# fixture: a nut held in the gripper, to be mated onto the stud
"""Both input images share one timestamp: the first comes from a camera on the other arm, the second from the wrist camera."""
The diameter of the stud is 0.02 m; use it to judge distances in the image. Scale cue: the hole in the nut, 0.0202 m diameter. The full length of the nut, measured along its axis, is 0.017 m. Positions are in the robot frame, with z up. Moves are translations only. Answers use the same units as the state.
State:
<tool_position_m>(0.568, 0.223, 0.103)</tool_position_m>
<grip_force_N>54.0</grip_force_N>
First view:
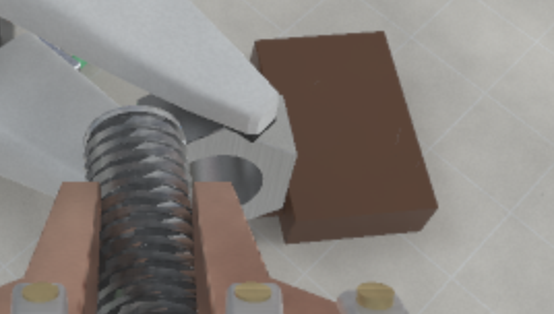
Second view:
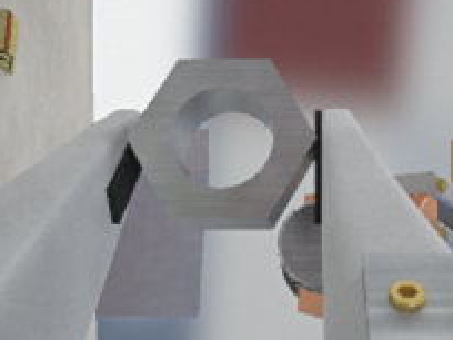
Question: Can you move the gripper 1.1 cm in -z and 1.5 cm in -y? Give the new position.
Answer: (0.568, 0.208, 0.092)
